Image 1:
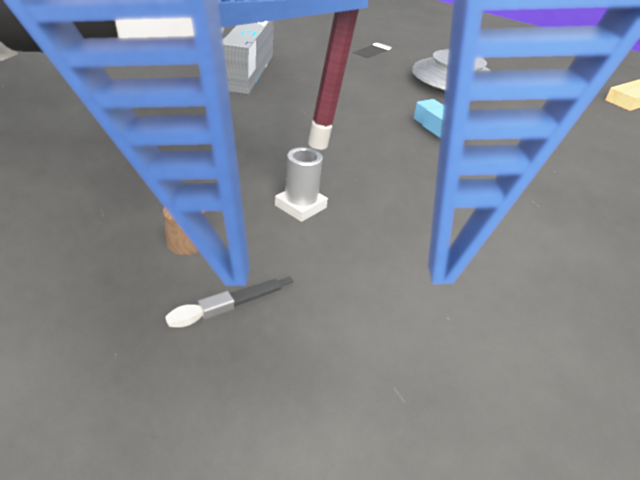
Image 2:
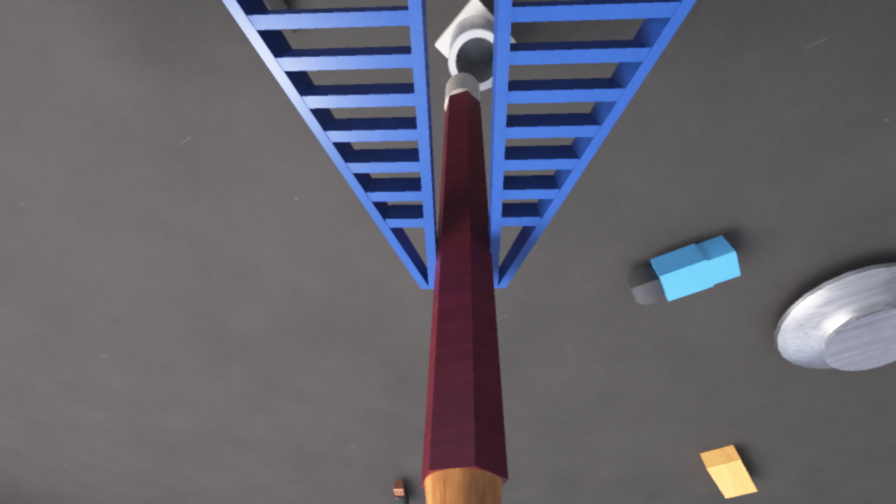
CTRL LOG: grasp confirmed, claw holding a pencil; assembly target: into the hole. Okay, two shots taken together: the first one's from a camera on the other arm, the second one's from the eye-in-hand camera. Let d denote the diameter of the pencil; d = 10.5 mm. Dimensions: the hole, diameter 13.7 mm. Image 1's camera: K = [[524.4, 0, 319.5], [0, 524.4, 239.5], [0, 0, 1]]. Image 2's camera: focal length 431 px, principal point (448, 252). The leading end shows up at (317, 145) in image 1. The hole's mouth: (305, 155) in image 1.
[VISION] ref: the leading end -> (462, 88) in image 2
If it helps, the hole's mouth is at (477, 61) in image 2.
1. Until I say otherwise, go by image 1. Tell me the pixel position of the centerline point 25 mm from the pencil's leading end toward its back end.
(327, 101)
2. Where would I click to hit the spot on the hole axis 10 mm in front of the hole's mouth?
(306, 138)
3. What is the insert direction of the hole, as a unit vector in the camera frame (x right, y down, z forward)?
[-0.09, 0.78, 0.62]
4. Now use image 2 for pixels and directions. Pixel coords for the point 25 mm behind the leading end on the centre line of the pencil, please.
(462, 125)
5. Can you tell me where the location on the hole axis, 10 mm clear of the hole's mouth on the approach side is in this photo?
(478, 69)
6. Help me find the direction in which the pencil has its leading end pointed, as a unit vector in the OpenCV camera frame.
[0.02, -0.68, 0.74]
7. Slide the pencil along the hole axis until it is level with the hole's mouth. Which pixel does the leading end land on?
(462, 80)
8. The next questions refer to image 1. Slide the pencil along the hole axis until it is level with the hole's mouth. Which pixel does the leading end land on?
(315, 160)
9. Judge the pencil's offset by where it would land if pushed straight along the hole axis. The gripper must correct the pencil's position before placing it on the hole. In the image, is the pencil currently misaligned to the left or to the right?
To the right
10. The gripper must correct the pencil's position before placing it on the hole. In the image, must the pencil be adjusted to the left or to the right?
To the left
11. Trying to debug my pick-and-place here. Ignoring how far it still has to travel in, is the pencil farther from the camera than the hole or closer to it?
Closer
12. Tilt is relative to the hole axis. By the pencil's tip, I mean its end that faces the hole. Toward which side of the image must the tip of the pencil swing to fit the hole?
Right
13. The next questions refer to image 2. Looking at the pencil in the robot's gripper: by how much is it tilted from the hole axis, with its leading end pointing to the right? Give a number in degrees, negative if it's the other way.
0
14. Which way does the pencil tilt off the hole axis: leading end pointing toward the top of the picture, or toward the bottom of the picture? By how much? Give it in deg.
Up, 6 degrees
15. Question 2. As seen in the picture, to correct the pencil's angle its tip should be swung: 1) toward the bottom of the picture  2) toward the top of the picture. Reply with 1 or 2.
1
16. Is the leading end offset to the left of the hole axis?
Yes
